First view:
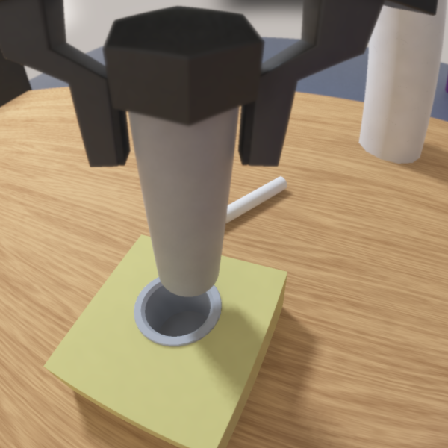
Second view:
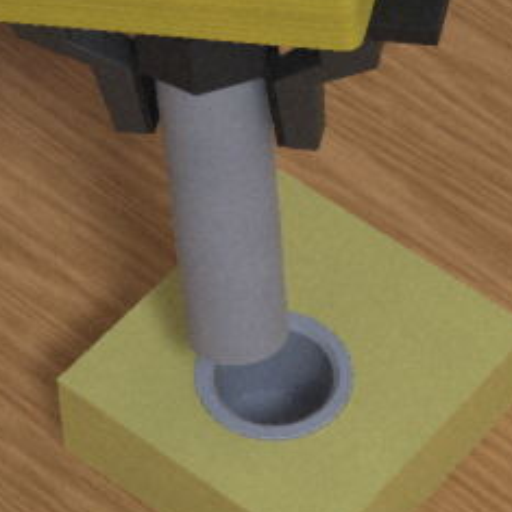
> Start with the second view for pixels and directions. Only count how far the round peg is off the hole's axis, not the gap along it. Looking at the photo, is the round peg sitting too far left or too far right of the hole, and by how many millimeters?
Too far left, 10 mm
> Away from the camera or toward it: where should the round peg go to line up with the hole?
Away from it
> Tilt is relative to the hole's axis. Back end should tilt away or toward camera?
toward
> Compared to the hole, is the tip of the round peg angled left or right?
Right.
